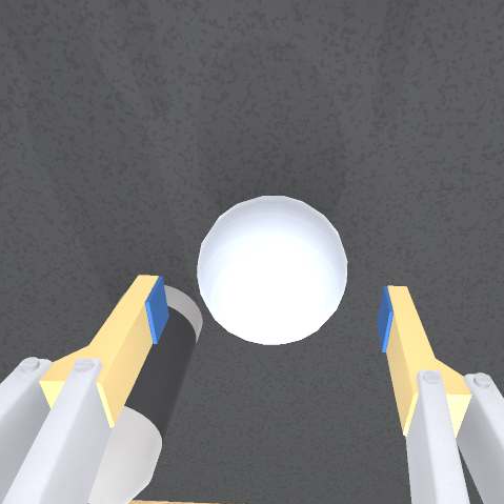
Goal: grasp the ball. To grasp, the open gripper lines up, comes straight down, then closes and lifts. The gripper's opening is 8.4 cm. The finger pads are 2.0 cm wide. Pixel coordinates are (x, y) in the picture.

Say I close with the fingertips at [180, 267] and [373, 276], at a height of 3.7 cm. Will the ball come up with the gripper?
Yes
